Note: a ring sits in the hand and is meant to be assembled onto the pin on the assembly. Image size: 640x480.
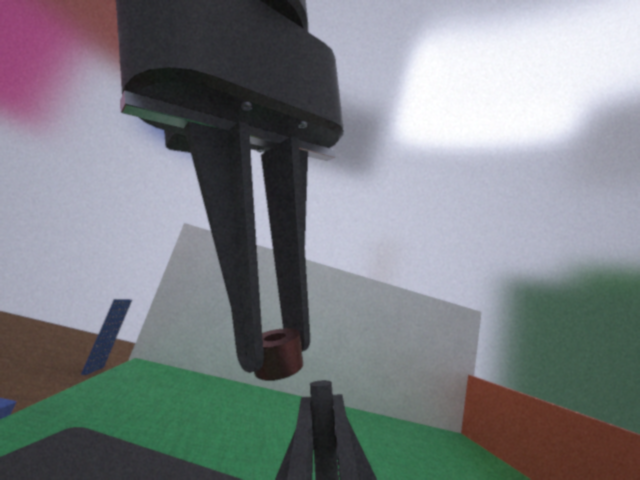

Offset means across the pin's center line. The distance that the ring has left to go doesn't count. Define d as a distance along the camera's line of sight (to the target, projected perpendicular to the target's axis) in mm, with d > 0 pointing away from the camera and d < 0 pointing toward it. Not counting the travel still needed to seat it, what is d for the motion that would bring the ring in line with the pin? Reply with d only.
-23.5
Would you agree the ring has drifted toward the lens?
No
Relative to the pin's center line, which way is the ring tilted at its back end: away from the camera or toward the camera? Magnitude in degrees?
Toward, 13.8 deg
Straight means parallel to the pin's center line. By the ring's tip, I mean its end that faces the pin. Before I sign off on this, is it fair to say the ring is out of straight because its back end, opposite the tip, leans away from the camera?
No
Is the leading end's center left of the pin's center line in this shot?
Yes
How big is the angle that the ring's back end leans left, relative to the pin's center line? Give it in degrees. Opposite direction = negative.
4.9
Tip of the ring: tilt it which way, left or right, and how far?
4.9° to the left
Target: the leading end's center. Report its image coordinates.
(279, 368)
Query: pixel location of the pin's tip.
(320, 383)
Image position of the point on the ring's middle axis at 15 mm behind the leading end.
(275, 340)
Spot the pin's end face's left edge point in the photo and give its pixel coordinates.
(309, 384)
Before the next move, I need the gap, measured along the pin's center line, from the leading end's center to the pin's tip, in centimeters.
0.34 cm
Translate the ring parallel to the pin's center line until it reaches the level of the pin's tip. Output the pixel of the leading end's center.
(279, 375)
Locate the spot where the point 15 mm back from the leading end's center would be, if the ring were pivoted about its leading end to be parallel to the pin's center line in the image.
(278, 338)
